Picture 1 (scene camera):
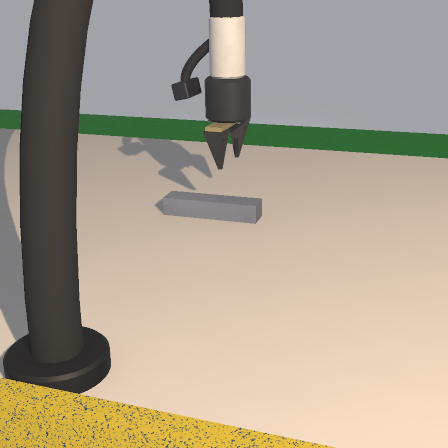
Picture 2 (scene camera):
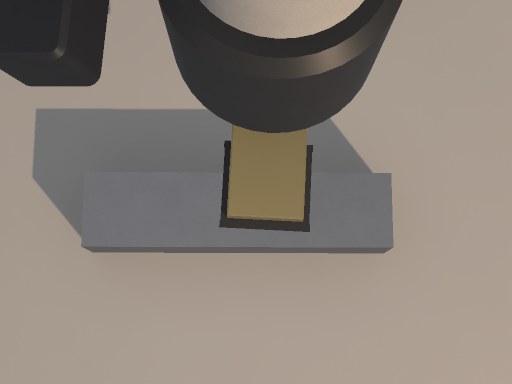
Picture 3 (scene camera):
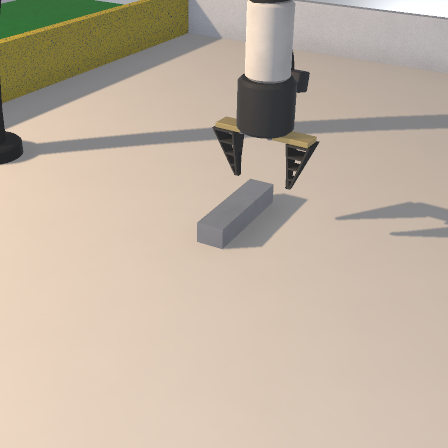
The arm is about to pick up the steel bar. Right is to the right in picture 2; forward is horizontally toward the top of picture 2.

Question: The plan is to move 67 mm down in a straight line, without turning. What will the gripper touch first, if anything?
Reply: The steel bar
